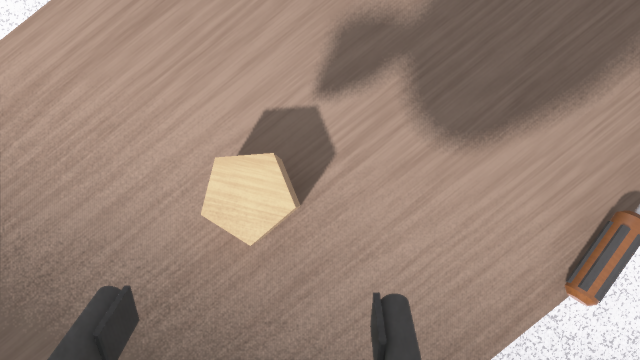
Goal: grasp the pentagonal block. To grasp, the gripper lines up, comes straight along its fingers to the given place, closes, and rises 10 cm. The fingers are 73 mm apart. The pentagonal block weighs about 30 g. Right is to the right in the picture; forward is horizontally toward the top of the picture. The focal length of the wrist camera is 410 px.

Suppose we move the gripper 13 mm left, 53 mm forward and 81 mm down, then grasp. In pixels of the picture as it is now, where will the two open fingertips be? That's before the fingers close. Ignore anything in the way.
[187, 157] and [329, 160]

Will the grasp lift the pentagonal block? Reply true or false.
true

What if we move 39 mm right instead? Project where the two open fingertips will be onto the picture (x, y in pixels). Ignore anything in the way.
[261, 304] and [500, 310]

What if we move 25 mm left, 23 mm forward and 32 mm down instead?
[112, 222] and [299, 227]

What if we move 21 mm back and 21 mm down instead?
[162, 348] and [365, 354]

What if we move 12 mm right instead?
[175, 302] and [412, 309]
